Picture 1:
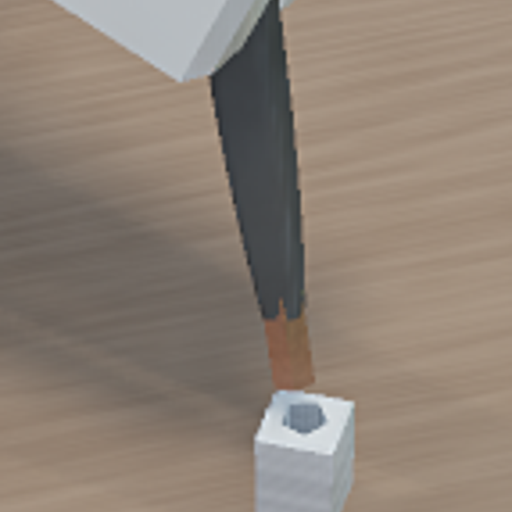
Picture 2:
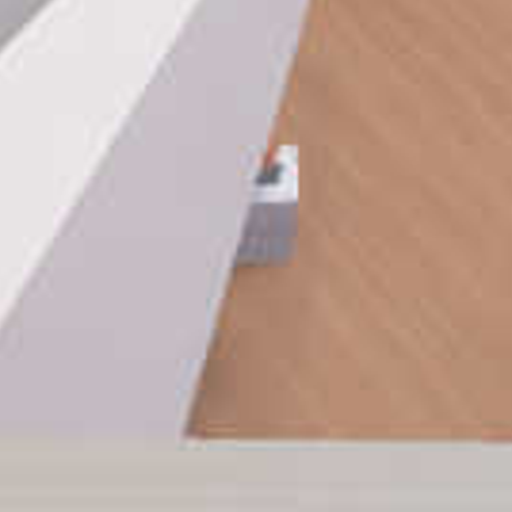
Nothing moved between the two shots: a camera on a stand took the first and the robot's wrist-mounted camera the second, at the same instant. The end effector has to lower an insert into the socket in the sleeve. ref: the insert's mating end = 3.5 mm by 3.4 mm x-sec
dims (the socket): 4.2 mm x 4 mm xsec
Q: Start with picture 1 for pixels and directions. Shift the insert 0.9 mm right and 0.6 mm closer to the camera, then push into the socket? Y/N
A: No. Tilt the insert's upper end 8° right and 16° closer to the camera, pivoting on its tip. Then make that move, and push it straight in.
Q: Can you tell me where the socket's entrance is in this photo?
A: (304, 417)
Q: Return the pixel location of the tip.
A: (294, 383)
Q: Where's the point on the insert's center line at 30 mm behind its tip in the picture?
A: (245, 55)
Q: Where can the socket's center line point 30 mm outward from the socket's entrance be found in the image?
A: (304, 146)
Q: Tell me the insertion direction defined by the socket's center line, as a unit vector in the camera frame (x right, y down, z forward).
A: [0.06, 0.58, 0.81]
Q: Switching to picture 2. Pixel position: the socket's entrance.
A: (264, 171)
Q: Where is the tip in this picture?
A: (263, 156)
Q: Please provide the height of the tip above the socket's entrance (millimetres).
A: 3.5 mm
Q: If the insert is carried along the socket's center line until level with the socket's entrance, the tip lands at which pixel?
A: (260, 179)
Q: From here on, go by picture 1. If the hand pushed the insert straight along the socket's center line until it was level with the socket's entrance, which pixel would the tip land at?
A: (294, 413)
